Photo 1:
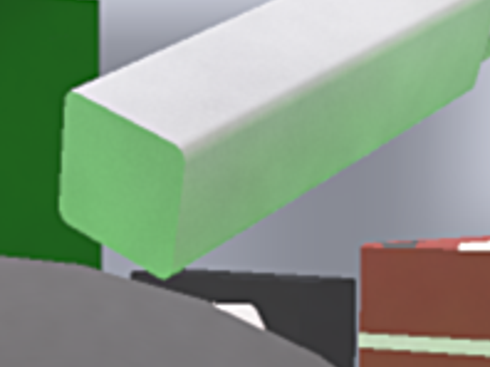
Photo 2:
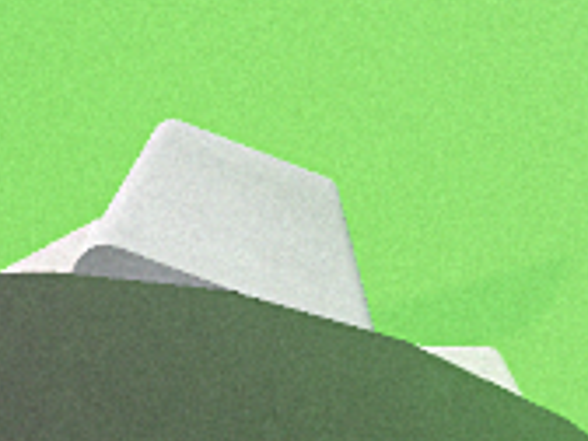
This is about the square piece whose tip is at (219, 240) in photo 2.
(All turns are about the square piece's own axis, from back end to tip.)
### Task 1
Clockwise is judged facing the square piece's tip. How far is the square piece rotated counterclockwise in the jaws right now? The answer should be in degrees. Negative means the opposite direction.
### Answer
20
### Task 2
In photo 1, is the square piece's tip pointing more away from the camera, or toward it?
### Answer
toward
